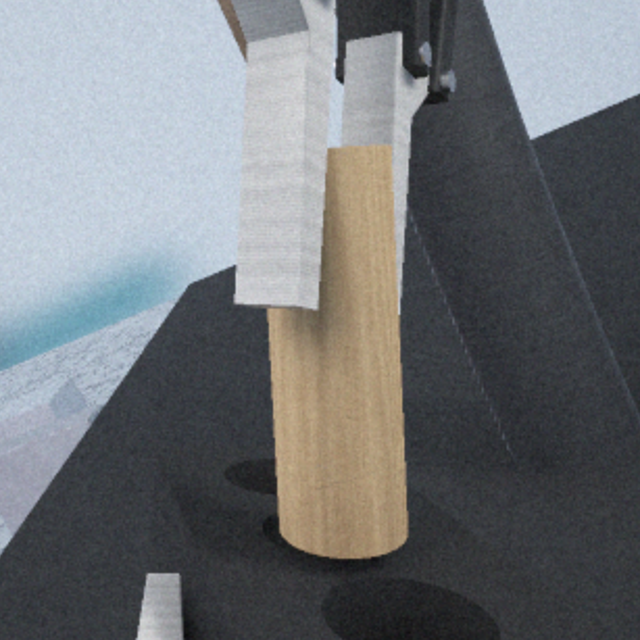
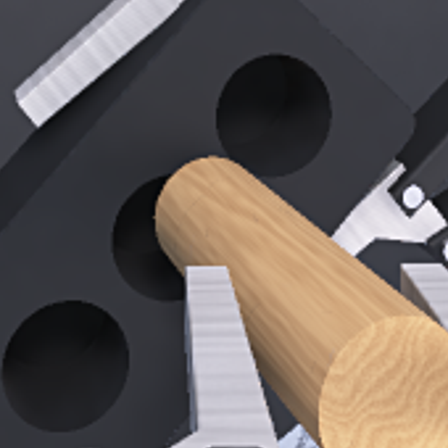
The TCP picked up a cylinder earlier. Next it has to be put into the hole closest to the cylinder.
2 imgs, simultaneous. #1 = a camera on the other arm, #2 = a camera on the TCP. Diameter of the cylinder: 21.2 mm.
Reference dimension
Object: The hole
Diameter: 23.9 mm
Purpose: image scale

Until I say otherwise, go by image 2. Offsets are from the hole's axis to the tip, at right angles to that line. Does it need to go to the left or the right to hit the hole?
left

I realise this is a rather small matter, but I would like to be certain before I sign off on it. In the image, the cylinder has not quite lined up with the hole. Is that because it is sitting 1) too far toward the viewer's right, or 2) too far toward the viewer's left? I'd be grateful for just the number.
1

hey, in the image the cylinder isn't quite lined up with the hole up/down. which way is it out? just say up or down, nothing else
up

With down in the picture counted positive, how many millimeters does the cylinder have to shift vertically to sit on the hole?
5.3 mm

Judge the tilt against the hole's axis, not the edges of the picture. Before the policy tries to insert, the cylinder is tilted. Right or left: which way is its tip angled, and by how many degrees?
Left, 4 degrees
